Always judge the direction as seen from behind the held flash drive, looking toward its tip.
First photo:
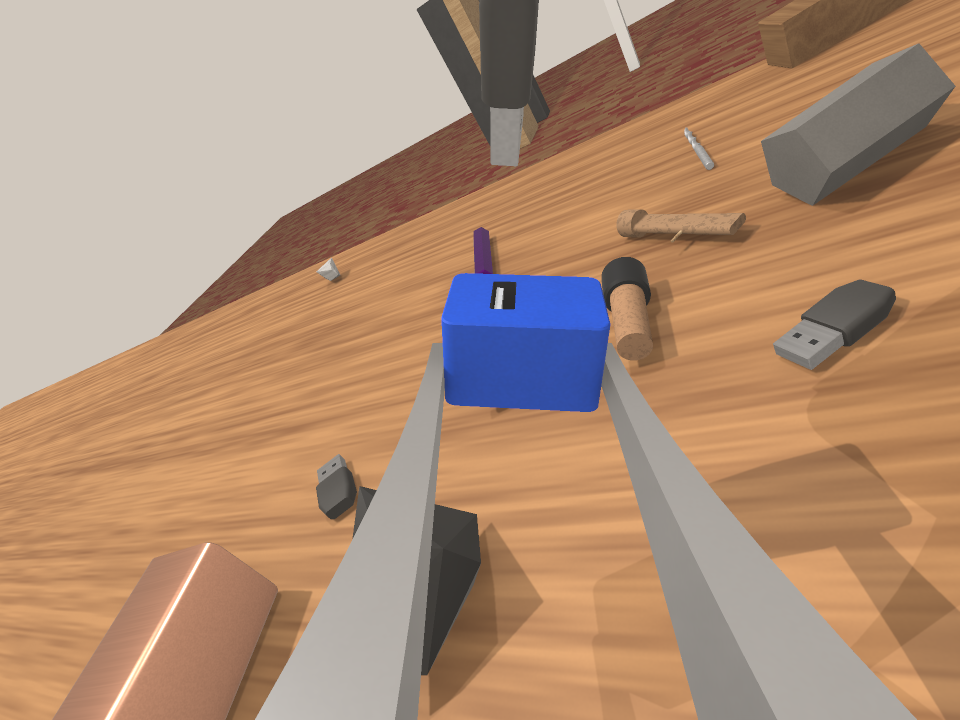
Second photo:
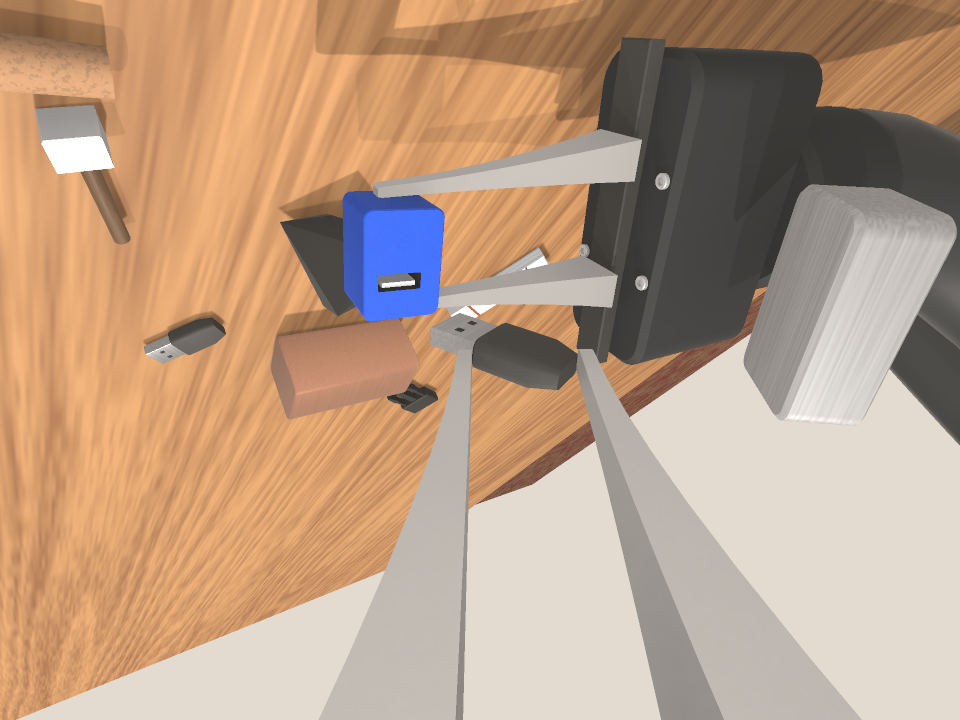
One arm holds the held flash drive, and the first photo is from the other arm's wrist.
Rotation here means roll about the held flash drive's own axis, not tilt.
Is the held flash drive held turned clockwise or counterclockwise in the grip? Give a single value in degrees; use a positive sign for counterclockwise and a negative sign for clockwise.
-13

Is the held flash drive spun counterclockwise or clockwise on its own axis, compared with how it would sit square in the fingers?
Clockwise
